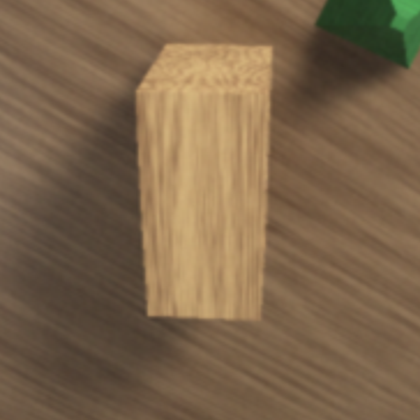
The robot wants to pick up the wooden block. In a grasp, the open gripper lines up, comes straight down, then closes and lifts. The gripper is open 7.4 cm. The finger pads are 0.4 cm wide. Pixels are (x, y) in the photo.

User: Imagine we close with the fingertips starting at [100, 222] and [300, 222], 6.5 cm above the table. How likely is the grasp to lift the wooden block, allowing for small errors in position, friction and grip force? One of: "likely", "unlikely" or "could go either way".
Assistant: could go either way
